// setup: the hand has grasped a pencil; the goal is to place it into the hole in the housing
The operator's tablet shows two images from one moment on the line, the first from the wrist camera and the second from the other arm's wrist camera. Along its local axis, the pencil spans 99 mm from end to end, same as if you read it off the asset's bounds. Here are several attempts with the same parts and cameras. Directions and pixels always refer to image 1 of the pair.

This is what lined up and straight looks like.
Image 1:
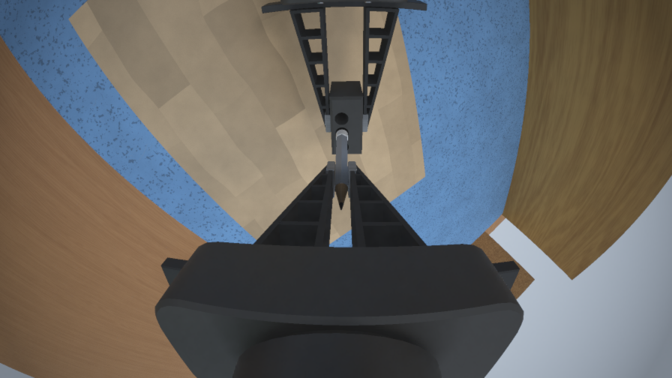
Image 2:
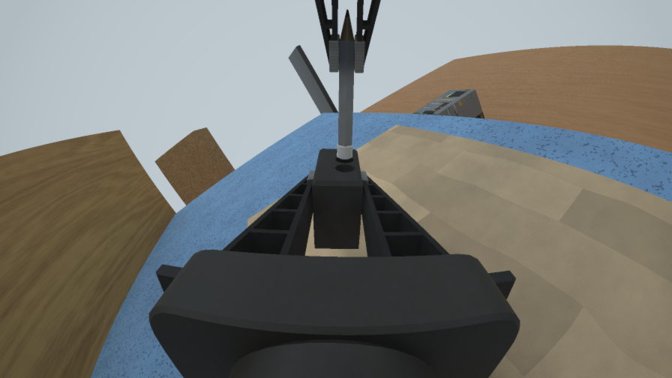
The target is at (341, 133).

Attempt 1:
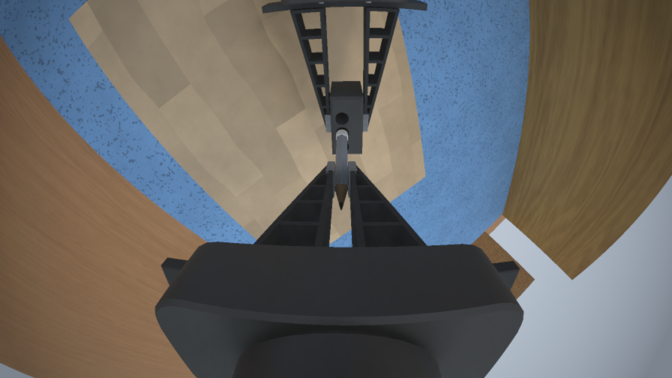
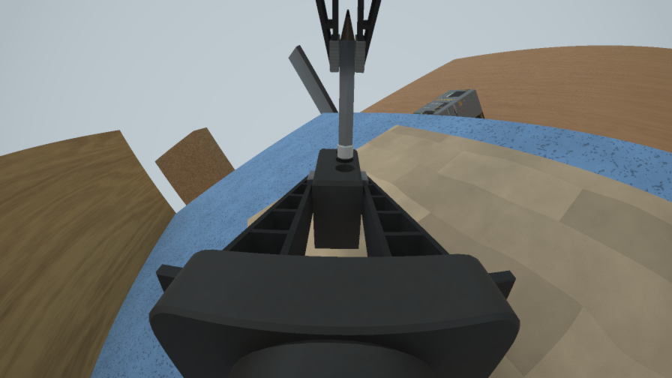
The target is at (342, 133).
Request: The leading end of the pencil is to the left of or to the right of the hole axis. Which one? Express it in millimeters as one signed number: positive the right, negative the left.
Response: -0.3
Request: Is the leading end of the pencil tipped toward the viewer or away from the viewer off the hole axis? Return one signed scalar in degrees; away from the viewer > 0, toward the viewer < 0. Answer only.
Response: 0.0

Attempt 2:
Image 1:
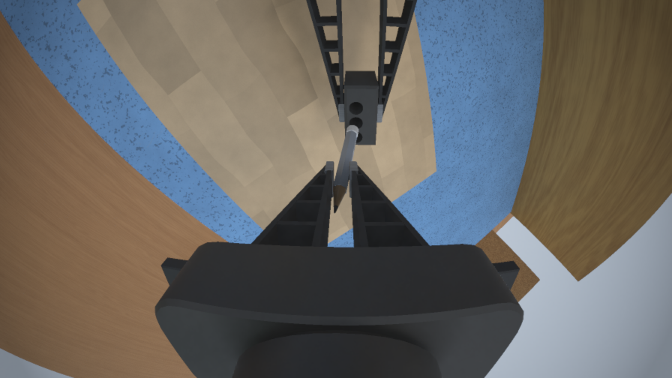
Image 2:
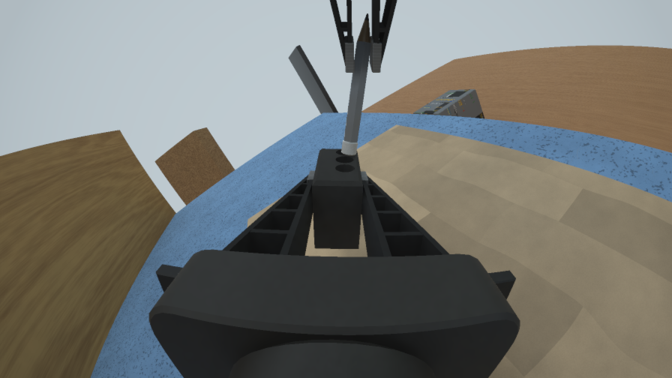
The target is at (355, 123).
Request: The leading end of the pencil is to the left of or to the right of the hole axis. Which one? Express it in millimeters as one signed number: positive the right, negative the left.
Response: -2.9
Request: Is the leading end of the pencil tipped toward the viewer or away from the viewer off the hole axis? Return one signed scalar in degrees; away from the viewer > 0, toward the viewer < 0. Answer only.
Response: -3.6

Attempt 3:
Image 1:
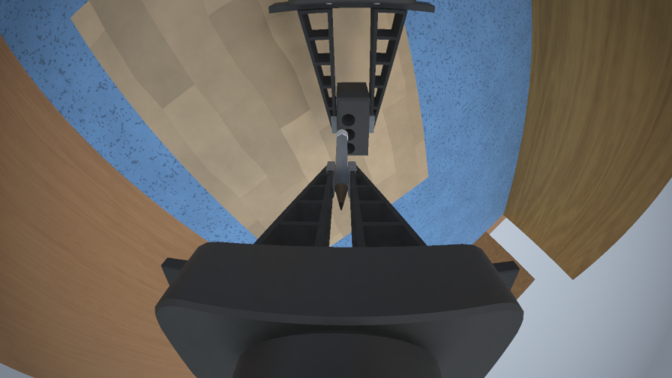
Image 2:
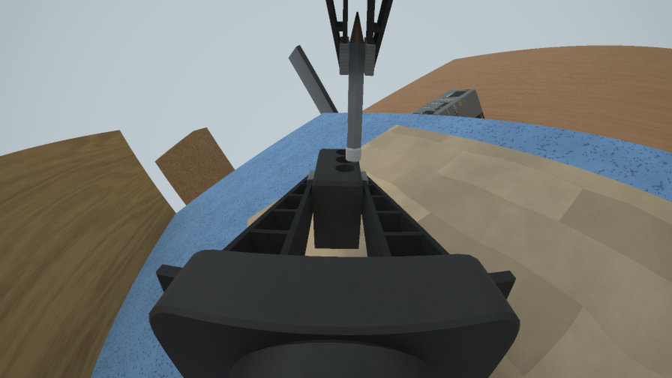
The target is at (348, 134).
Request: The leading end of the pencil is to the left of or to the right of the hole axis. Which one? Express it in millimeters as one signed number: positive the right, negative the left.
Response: -6.0
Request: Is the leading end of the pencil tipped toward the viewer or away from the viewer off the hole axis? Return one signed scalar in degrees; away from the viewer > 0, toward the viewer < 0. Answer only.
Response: 0.0
